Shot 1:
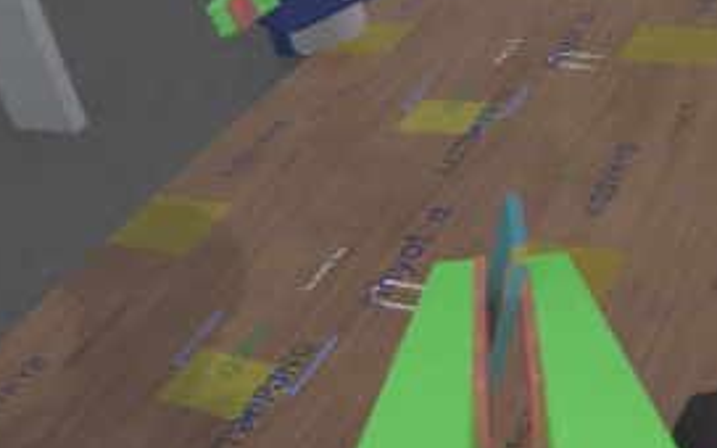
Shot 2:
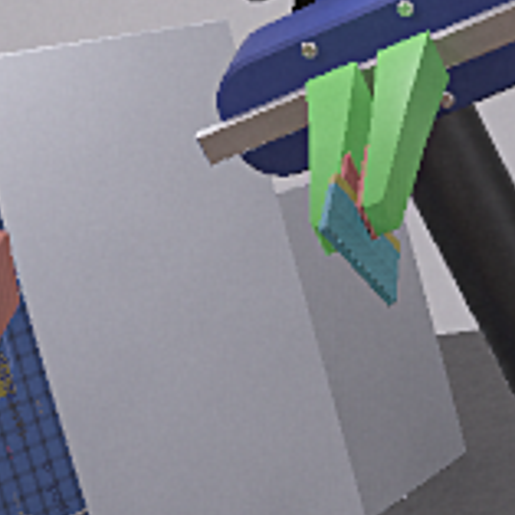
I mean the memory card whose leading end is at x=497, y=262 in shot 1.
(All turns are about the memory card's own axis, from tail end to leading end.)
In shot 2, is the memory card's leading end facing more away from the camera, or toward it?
Toward
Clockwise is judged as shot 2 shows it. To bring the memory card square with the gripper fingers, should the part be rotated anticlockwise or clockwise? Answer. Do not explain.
Clockwise
